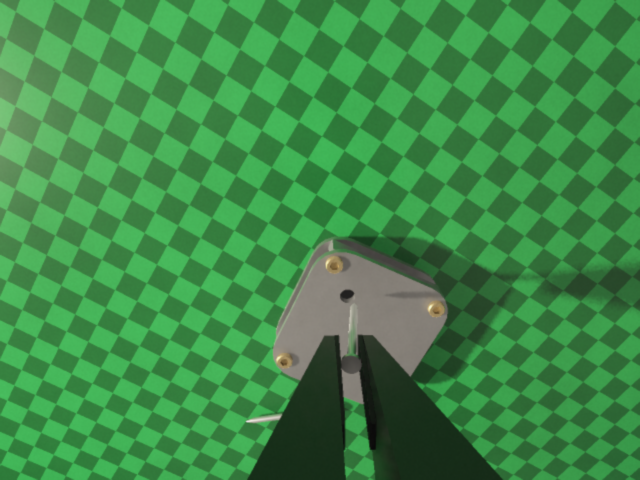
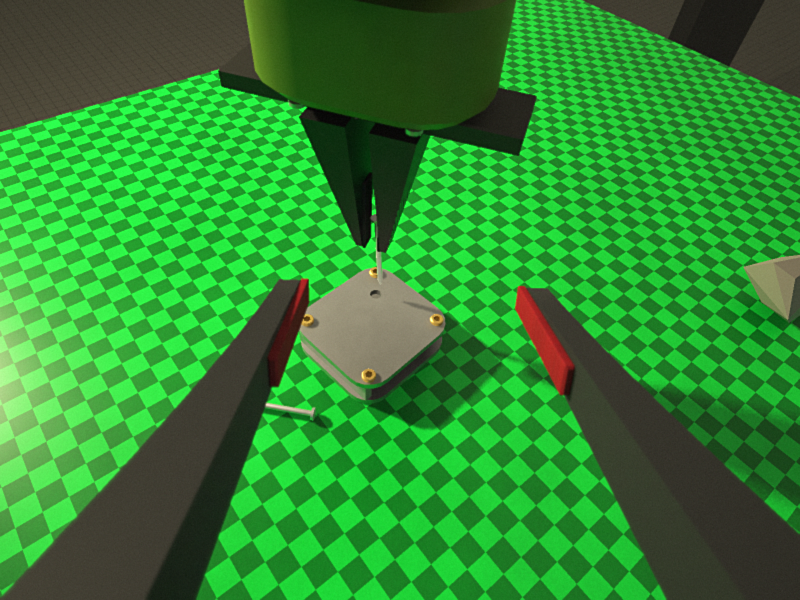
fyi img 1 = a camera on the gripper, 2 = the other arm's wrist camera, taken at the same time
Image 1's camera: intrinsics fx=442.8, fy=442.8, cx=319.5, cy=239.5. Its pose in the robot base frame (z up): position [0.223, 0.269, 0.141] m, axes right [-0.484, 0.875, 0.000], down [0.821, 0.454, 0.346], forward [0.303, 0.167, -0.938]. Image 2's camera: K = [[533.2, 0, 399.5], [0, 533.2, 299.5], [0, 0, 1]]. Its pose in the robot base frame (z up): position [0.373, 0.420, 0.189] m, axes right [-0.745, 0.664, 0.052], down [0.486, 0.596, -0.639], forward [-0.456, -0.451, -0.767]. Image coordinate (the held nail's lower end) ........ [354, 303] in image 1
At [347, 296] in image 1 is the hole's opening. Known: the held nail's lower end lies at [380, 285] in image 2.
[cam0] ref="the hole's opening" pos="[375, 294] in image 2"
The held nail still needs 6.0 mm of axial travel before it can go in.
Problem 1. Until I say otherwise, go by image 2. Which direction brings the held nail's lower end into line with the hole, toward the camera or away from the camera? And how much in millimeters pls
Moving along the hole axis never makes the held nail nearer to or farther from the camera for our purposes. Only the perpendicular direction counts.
0.0 mm
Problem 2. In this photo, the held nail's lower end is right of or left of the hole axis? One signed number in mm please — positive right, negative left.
1.8
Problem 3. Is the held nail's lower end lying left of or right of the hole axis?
right
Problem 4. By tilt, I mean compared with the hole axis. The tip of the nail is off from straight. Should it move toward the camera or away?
away
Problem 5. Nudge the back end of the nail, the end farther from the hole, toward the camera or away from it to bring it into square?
Toward the camera
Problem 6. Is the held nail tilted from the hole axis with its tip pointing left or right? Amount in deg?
right, 3.8 deg
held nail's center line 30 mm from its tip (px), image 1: [351, 354]
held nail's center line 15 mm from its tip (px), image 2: [379, 257]
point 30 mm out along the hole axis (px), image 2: [377, 243]
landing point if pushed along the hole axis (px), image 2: [380, 294]
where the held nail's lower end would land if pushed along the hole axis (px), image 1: [352, 294]
